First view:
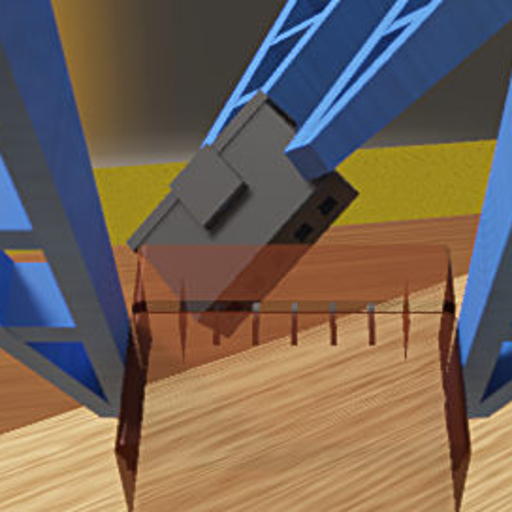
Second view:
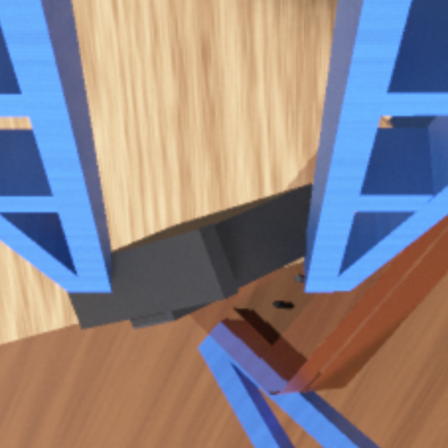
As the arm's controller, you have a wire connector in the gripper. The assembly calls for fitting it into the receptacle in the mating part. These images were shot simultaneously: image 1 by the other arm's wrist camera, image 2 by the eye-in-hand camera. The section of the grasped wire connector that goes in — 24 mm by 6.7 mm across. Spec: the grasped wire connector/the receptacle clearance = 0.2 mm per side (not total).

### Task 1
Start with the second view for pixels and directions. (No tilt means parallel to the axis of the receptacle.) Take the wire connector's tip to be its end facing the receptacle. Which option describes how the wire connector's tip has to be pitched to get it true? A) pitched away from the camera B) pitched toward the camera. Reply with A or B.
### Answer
A
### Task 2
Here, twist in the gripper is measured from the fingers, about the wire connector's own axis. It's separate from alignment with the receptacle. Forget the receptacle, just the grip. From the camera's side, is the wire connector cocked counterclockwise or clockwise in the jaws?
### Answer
counterclockwise
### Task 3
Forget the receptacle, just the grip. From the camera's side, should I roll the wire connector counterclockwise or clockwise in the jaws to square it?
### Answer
clockwise
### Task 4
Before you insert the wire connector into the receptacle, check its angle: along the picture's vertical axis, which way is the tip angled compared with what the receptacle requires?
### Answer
Up
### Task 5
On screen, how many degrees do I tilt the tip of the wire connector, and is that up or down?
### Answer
27°, down
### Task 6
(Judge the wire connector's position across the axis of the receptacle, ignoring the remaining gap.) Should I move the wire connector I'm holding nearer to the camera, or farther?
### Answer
I should move it nearer.
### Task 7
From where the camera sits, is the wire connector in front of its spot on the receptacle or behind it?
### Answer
behind
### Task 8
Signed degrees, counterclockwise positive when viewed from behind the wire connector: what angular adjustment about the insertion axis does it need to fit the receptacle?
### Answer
+36
